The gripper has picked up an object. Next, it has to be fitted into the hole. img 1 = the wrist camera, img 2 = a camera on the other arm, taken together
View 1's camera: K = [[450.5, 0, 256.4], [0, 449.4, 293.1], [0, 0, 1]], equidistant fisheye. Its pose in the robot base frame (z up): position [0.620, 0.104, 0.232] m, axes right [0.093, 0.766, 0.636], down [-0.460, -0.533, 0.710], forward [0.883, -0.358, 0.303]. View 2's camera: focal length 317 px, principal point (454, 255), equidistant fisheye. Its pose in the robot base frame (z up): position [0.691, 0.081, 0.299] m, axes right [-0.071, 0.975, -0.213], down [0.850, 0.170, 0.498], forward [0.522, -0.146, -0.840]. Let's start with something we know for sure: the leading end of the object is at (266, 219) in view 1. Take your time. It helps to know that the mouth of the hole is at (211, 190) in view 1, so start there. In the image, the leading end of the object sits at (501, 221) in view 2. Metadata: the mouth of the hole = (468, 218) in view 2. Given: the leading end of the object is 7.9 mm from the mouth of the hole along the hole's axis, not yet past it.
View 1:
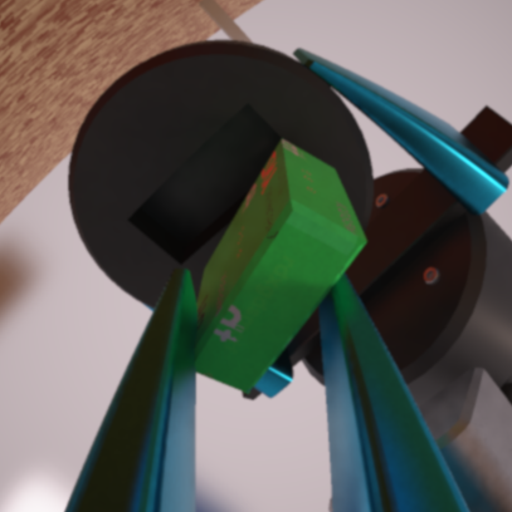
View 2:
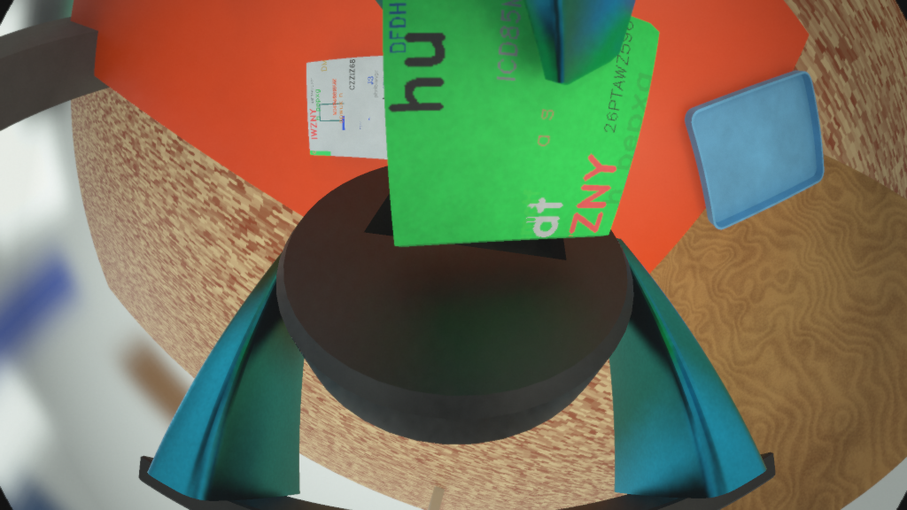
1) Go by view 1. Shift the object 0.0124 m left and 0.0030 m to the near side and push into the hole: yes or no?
No. Tilt the object's rear end 2° right, pivoting on its leading end. Turn it 18° clockwise, as seen from its rear end. Then make that move, and push it straight in.
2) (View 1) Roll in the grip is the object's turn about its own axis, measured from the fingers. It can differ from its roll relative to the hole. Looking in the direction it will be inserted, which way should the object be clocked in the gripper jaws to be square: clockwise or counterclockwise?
Counterclockwise
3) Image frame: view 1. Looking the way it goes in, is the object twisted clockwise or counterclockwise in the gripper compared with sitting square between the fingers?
It's twisted clockwise in the gripper.
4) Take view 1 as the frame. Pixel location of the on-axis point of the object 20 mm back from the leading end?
(266, 265)
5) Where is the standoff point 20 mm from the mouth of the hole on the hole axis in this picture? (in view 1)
(203, 230)
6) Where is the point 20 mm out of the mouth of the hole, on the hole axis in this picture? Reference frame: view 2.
(475, 126)
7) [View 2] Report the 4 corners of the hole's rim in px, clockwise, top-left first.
(392, 188), (558, 209), (566, 260), (363, 232)
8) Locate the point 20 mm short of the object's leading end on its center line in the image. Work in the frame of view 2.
(516, 99)
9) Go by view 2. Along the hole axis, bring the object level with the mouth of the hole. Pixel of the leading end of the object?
(495, 257)
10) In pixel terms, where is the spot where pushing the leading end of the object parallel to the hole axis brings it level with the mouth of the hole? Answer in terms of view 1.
(264, 204)
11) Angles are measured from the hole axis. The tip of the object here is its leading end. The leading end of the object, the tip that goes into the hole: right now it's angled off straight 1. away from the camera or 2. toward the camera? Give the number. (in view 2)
2
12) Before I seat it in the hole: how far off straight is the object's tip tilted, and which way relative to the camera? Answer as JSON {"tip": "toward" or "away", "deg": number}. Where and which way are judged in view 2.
{"tip": "toward", "deg": 3}
